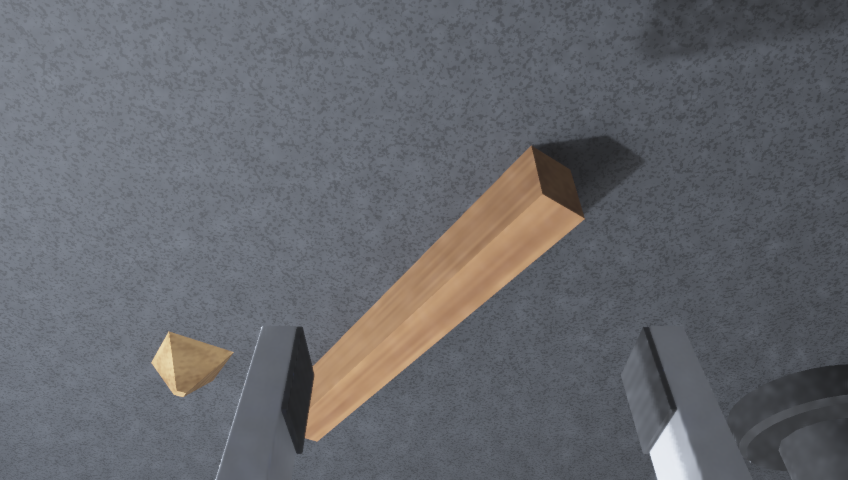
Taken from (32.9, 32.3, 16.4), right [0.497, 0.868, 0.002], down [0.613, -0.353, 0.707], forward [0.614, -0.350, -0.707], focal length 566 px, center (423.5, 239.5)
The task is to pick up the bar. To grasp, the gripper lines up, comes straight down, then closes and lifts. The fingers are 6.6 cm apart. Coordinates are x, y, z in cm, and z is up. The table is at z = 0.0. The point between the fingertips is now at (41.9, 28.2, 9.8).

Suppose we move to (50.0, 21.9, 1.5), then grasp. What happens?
It's held firmly, and lifts cleanly.

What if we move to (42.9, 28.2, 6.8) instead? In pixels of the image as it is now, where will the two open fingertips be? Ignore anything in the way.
(348, 270) and (610, 270)

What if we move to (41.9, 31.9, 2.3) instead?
(454, 82) and (692, 83)

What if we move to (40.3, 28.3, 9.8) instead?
(259, 307) and (611, 308)

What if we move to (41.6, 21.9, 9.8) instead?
(90, 418) and (365, 418)
